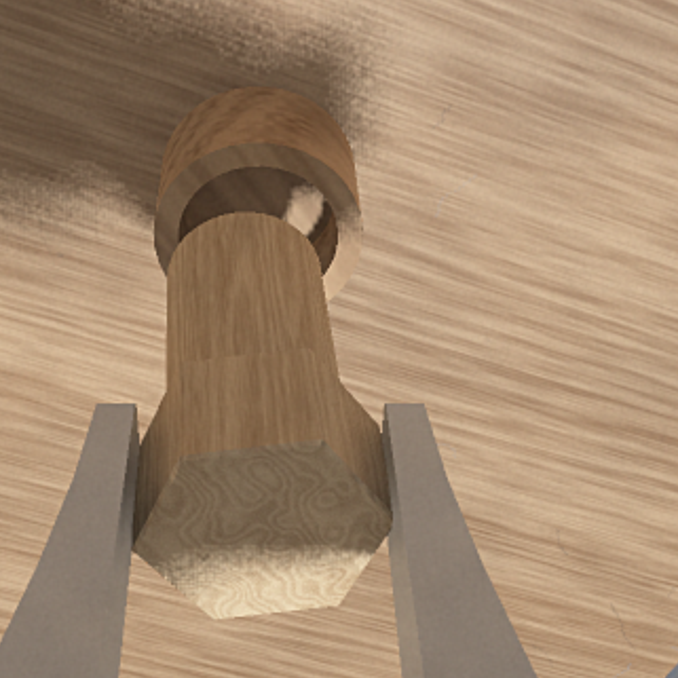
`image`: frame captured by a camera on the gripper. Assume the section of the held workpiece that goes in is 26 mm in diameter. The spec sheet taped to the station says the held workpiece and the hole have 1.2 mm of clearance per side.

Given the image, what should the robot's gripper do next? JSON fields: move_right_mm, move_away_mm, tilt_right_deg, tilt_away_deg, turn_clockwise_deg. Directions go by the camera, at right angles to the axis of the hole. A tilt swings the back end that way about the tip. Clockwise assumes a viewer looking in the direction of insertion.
{"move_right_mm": 2.3, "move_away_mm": 0.0, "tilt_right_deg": -3, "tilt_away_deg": 0, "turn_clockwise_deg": 0}
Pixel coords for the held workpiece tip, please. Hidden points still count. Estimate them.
x=244, y=280
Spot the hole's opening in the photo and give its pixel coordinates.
x=258, y=238
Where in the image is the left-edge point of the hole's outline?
x=178, y=237
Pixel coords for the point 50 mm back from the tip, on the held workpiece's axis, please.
x=259, y=478
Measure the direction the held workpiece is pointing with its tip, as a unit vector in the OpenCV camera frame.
[-0.05, -0.63, 0.78]
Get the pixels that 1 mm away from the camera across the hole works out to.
4.9
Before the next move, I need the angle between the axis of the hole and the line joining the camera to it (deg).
31°
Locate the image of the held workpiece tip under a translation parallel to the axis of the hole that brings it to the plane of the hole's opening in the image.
x=245, y=238
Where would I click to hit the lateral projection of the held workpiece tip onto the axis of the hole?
x=258, y=280
